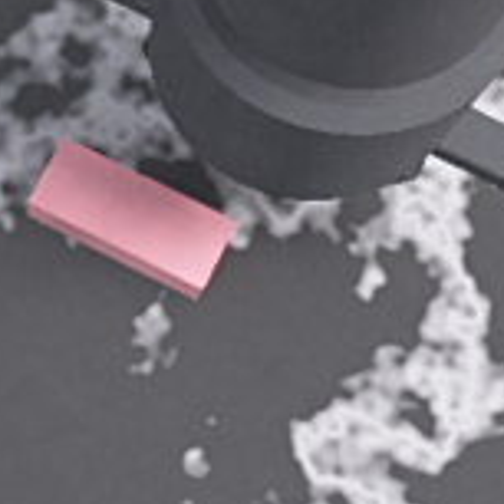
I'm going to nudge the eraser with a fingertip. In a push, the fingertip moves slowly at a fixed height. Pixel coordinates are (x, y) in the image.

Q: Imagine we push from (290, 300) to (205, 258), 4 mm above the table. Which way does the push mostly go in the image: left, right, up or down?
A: left

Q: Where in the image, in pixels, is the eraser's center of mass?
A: (130, 218)

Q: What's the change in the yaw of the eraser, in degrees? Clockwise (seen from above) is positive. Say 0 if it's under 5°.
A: 0
